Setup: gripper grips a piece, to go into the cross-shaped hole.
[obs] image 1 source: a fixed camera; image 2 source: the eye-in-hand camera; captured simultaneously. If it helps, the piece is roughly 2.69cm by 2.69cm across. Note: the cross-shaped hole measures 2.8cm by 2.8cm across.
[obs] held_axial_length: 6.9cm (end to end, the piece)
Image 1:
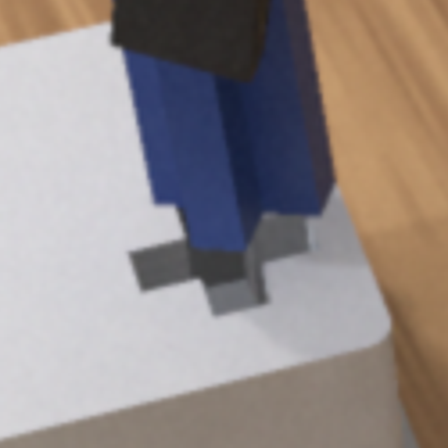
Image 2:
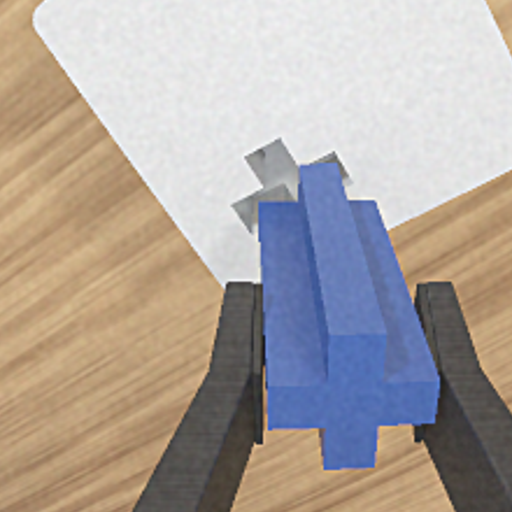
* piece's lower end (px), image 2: [316, 217]
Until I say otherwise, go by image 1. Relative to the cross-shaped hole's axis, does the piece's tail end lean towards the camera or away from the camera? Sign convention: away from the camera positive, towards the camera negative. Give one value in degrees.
4
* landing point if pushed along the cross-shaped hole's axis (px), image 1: [249, 227]
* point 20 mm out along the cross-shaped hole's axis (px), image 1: [210, 153]
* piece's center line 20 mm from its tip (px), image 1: [225, 90]
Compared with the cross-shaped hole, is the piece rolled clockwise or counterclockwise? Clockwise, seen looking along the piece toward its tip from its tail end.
clockwise
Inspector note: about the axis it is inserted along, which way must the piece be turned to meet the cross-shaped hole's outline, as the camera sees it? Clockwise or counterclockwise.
counterclockwise
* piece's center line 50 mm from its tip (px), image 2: [340, 338]
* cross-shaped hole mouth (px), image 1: [223, 250]
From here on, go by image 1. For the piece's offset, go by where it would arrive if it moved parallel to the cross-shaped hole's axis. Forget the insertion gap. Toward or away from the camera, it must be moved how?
Toward the camera
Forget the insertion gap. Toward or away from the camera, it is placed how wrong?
Too far away from the camera
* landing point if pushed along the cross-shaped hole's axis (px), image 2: [315, 203]
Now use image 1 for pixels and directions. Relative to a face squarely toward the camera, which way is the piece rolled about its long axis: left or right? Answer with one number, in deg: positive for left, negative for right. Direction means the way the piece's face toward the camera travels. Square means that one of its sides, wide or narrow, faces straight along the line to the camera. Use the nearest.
24
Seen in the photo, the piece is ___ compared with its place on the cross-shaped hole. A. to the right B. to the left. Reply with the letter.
A
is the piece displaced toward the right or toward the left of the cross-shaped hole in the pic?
toward the right
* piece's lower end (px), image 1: [245, 193]
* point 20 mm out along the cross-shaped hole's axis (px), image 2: [293, 236]
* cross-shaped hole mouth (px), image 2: [291, 194]
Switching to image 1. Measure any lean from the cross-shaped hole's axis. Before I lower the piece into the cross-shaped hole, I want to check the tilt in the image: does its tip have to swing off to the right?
No
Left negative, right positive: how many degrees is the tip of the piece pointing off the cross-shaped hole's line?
3°
